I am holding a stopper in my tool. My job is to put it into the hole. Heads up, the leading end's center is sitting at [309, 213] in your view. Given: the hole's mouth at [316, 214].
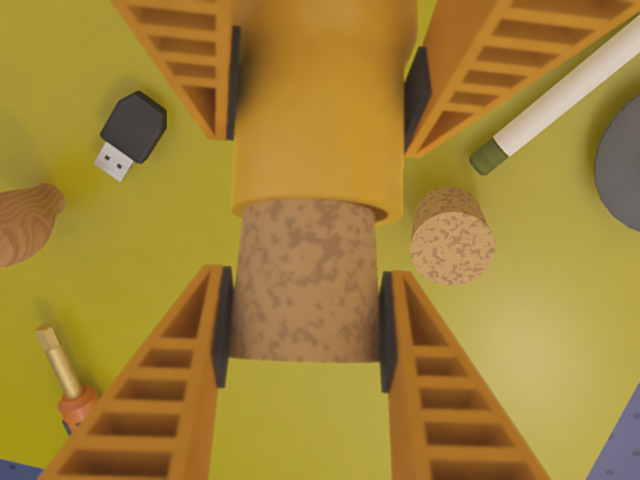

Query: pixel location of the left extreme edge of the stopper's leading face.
[243, 211]
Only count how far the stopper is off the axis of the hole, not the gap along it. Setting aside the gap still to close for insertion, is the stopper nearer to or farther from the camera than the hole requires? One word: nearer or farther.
nearer
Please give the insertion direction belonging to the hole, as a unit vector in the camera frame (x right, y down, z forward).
[0.03, -0.99, 0.14]
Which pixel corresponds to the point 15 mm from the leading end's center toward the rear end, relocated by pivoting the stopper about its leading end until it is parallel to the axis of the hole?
[306, 293]
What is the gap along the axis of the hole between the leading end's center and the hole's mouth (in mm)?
0
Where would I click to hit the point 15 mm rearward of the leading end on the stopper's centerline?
[306, 293]
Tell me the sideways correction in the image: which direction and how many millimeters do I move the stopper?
Right, 1 mm
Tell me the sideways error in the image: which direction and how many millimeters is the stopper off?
Left, 1 mm
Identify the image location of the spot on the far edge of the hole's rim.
[316, 226]
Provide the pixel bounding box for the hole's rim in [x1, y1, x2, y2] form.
[245, 198, 388, 226]
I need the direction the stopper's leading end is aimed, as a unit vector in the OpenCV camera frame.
[0.03, -0.99, 0.15]
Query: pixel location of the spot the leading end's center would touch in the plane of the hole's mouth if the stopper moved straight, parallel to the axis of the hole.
[309, 212]
